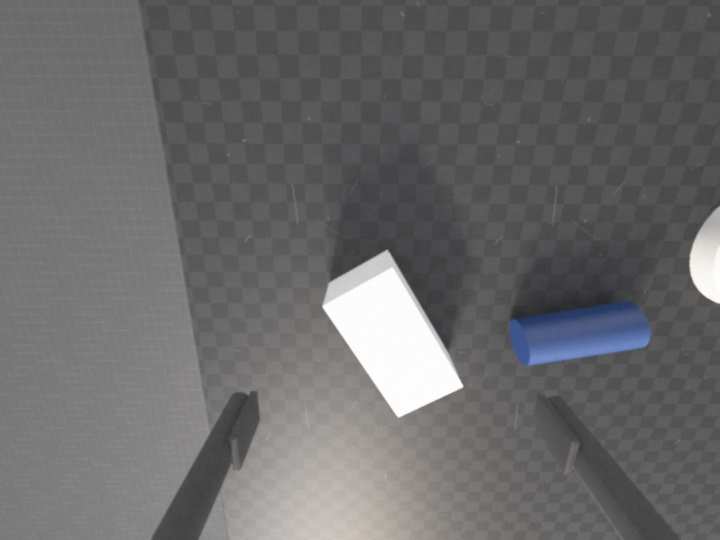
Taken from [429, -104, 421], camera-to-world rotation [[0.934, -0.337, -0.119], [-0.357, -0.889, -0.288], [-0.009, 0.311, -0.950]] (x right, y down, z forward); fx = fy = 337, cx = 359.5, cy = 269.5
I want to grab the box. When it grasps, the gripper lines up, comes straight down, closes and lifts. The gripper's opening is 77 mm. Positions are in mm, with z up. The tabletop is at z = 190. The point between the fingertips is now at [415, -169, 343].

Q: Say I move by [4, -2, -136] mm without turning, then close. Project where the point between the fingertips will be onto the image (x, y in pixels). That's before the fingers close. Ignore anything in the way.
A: [383, 264]

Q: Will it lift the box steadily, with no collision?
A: No

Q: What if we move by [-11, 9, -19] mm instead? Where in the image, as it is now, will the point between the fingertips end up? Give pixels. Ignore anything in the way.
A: [349, 356]

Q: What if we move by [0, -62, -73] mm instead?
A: [421, 401]
